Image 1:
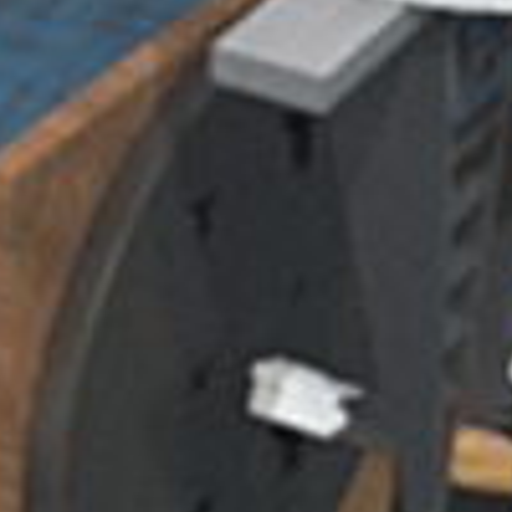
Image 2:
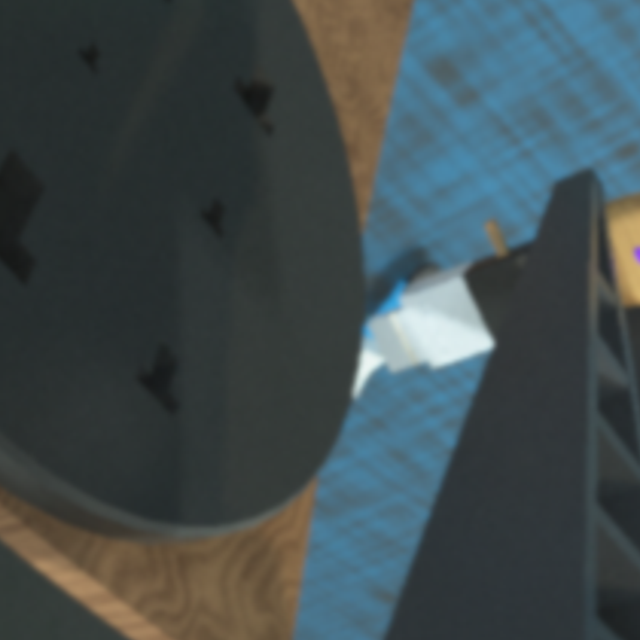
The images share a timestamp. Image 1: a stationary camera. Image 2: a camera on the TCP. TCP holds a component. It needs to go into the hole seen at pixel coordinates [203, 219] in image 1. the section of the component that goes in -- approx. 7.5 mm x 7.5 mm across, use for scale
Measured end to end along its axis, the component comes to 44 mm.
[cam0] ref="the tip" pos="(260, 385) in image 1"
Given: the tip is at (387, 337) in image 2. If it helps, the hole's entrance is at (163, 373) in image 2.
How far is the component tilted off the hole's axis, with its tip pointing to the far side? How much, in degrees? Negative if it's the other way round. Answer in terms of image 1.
-1.7
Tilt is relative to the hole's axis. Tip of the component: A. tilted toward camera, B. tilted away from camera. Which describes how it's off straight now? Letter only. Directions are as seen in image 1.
A
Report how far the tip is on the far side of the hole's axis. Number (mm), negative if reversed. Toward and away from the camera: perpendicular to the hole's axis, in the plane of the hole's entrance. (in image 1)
-5.6
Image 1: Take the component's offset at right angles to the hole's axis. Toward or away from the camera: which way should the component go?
Away from the camera
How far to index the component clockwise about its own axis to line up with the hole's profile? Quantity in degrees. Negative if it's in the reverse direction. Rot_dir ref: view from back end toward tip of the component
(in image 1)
-26.0
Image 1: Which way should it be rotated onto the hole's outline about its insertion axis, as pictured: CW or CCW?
CCW
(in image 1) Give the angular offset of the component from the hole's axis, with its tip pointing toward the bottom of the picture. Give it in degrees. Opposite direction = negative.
1.3
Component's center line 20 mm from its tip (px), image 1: (376, 424)
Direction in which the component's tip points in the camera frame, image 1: [-0.87, -0.23, 0.43]
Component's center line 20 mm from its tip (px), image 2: (518, 291)
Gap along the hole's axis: 21.6 mm
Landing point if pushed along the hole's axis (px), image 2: (259, 377)
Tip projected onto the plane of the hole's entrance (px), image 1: (142, 341)
